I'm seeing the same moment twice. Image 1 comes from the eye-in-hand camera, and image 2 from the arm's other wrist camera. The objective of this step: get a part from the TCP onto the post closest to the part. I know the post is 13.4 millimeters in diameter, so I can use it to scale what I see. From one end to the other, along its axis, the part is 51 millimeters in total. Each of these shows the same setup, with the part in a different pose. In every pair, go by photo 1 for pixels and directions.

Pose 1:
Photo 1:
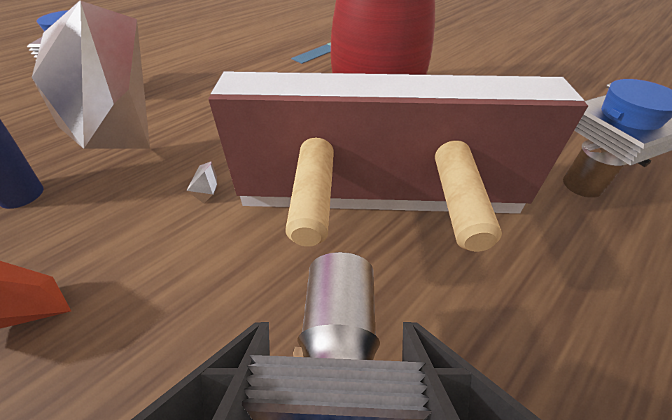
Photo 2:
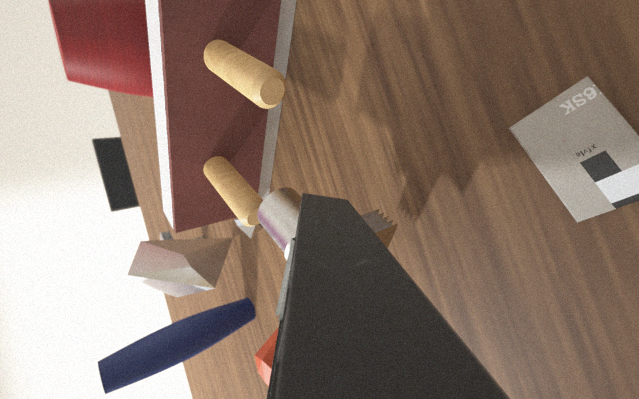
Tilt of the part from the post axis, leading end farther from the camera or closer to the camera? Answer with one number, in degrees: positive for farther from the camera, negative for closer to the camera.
0.3
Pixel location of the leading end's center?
[341, 270]
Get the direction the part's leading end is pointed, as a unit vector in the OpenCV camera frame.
[0.04, -0.72, 0.69]

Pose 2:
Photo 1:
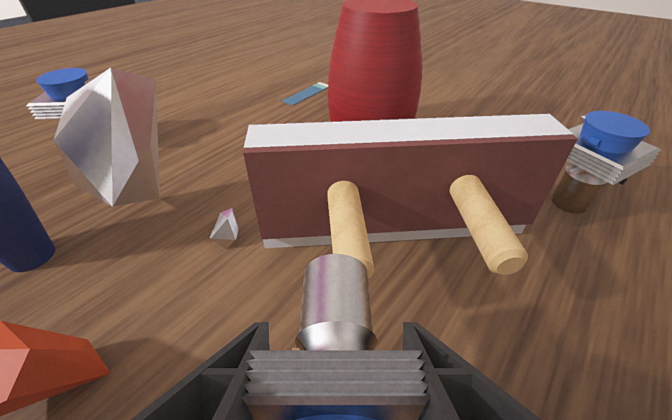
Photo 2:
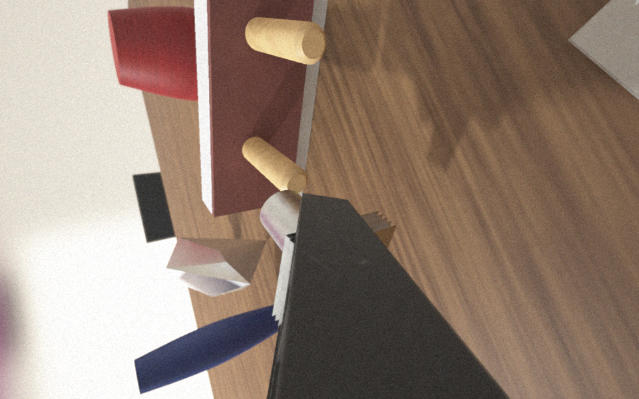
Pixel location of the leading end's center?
[336, 273]
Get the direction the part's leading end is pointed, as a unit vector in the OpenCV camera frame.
[0.00, -0.67, 0.74]

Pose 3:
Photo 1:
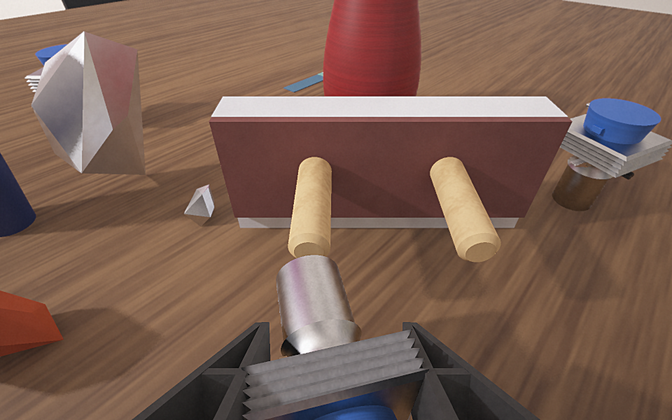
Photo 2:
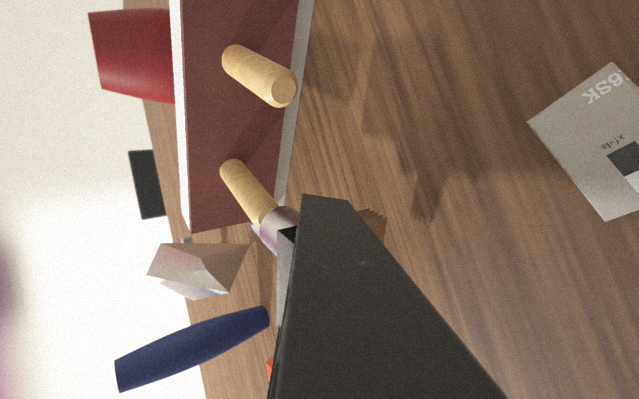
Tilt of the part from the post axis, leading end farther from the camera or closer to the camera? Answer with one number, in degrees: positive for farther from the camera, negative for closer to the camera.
1.8
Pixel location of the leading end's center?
[307, 276]
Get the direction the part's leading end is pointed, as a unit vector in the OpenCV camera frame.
[-0.23, -0.64, 0.73]

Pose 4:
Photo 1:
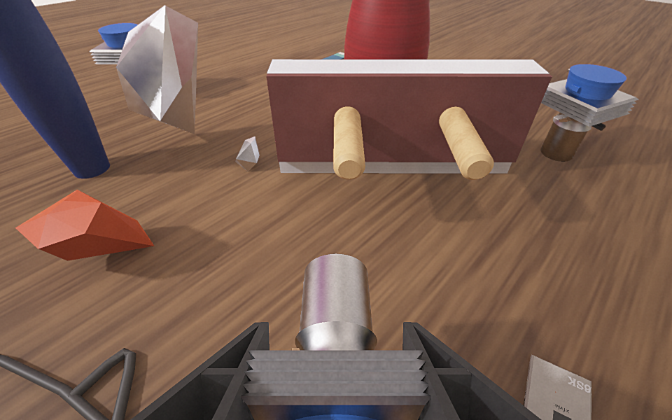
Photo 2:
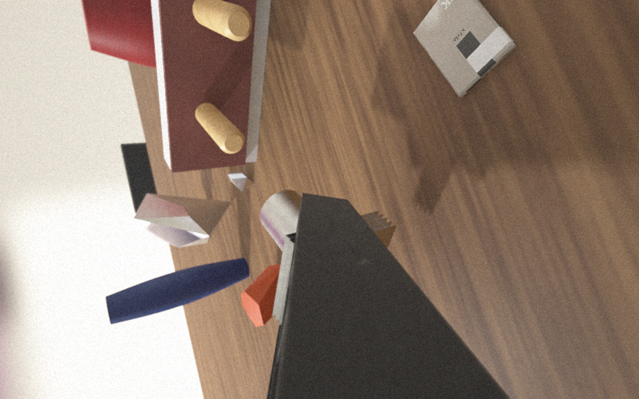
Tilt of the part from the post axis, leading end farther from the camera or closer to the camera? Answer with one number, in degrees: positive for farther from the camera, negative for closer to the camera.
0.5
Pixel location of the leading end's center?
[336, 273]
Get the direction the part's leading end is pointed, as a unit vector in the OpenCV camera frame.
[0.00, -0.67, 0.74]

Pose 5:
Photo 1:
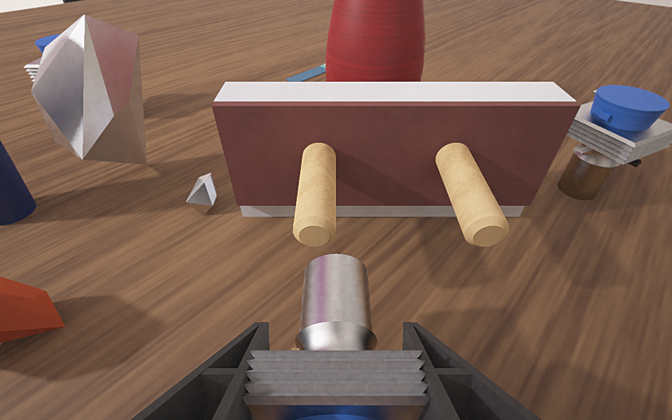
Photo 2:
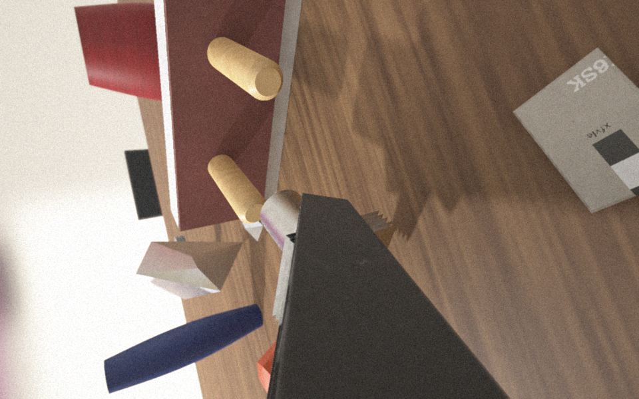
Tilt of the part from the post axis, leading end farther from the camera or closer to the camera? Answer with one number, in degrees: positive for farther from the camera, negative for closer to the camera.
0.0
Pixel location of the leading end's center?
[336, 273]
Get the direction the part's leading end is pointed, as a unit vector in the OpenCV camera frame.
[0.00, -0.67, 0.74]
